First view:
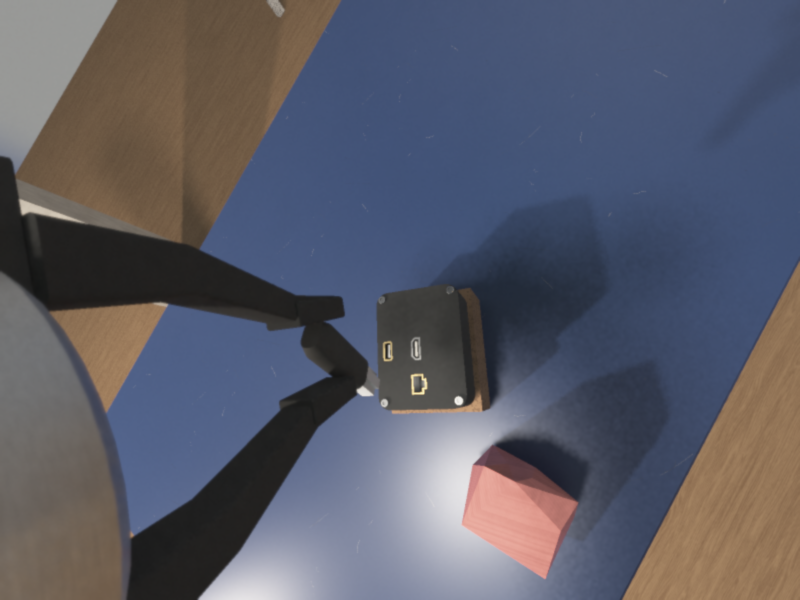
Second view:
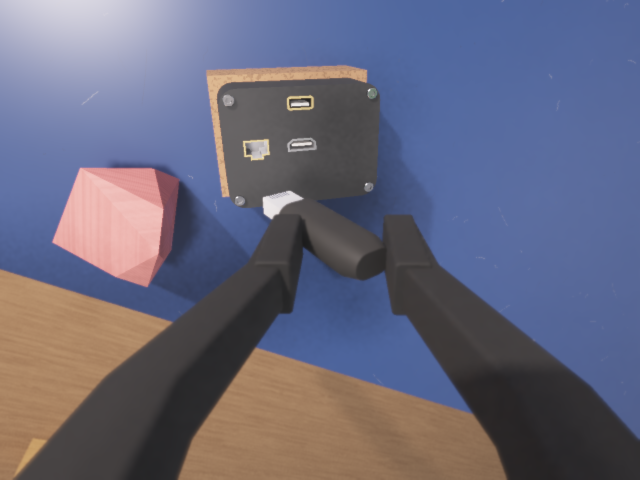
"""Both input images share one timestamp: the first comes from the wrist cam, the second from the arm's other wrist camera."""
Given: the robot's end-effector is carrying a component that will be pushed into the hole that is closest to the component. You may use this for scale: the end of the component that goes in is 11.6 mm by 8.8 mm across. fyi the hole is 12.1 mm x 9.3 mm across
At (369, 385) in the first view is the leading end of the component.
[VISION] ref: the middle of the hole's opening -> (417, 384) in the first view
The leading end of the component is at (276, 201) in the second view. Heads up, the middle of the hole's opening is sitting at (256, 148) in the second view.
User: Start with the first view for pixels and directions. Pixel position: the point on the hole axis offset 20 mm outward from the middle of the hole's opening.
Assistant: (408, 383)
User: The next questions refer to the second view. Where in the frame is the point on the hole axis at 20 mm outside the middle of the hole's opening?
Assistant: (260, 157)
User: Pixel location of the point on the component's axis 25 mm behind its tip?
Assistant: (312, 225)
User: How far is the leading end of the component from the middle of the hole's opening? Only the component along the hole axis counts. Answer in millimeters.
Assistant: 79.2 mm
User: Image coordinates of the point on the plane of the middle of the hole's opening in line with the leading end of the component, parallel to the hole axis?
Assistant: (254, 150)
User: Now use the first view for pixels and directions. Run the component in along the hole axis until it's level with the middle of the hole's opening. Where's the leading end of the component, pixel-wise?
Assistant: (419, 385)
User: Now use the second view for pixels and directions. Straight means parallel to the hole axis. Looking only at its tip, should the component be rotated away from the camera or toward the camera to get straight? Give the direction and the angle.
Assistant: Away from the camera, 8°
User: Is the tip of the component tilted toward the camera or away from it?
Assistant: toward
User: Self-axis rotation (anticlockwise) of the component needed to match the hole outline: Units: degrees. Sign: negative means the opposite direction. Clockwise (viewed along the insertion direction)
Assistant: 0
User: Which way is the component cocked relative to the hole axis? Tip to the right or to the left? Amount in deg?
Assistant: left, 19°
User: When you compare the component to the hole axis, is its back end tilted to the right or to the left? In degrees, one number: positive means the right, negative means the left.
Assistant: 19
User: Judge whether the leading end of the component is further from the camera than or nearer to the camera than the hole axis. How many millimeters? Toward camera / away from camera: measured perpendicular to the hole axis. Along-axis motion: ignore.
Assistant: further, 0.7 mm
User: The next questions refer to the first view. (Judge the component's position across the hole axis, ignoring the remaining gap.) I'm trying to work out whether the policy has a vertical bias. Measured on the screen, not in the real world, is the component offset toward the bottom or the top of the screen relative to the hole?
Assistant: Bottom
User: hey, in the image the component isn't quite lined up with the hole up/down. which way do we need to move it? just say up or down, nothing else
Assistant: up
